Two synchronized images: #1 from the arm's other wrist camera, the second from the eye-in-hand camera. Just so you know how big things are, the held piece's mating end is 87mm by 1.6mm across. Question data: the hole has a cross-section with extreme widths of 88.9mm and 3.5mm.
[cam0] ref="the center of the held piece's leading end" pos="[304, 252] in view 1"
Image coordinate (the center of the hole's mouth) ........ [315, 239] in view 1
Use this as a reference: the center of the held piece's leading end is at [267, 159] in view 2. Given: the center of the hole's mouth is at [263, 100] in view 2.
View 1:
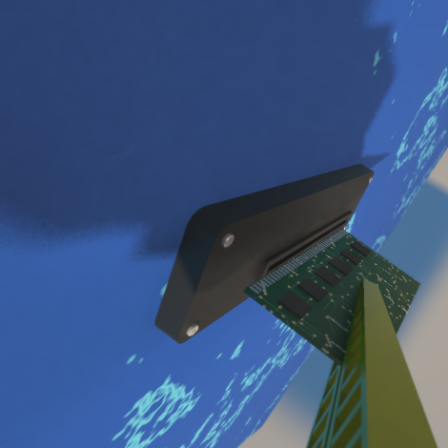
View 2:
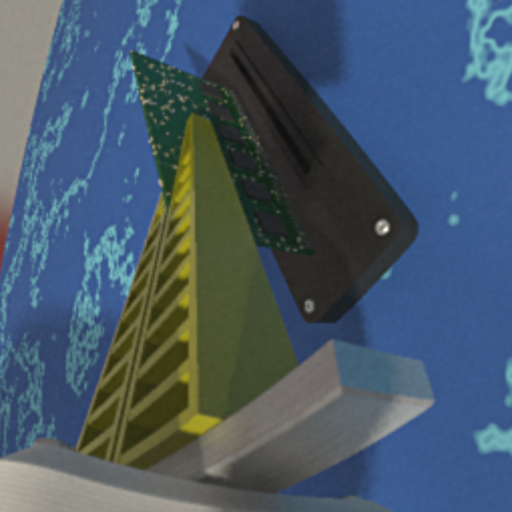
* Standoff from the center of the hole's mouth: 6.3 mm
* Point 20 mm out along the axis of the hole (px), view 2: [221, 86]
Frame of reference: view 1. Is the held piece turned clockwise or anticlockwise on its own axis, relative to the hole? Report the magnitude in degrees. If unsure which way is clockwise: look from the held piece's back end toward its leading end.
Clockwise, 1.8°
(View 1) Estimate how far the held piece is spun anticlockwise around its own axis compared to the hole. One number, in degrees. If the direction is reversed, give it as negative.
-1.8
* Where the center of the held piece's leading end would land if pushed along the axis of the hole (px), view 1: [292, 244]
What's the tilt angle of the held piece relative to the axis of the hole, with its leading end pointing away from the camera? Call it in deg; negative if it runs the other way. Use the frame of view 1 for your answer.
-1.2
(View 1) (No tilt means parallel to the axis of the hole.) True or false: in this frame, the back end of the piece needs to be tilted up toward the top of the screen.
True
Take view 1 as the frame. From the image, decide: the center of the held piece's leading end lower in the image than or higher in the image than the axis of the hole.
Lower
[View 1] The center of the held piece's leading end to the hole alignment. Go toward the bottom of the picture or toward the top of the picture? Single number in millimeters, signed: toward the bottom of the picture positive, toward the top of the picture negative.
-7.2
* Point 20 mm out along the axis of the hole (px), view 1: [349, 261]
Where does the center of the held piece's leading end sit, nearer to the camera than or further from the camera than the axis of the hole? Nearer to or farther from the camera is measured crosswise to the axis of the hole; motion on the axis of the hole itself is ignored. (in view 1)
Nearer
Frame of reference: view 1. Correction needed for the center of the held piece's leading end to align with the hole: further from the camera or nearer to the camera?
Further
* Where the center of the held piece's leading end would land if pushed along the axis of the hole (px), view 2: [280, 163]
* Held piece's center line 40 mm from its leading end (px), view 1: [384, 310]
